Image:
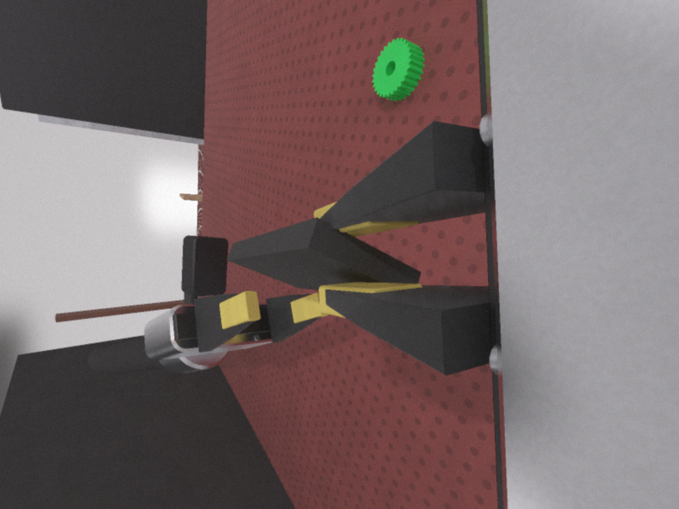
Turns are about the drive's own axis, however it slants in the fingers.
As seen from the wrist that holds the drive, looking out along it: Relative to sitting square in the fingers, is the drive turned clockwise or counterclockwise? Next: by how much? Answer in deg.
clockwise, 24°
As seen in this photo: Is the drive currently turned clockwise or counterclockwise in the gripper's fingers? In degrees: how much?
clockwise, 24°
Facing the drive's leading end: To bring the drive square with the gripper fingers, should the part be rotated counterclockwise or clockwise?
clockwise
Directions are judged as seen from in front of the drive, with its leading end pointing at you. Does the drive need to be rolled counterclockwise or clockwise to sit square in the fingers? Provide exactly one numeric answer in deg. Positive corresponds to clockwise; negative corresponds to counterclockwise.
24
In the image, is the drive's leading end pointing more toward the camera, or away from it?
away
